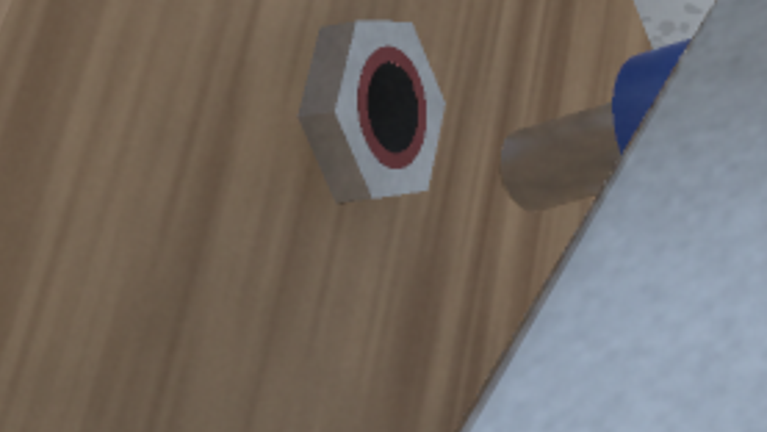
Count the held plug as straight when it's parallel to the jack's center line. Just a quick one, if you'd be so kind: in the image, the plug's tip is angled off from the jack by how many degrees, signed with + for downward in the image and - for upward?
+8°
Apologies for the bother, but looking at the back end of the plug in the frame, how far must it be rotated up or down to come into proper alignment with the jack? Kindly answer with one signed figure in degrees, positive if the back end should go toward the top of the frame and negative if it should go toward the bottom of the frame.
-8°
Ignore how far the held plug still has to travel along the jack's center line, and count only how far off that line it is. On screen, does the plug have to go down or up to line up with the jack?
Up
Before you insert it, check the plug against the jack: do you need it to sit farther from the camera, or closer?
Closer
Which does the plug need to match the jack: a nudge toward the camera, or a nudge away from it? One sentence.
It needs a nudge toward the camera.
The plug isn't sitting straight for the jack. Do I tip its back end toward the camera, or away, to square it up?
Away
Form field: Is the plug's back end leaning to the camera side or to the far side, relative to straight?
The back end leans 5° to the camera side.
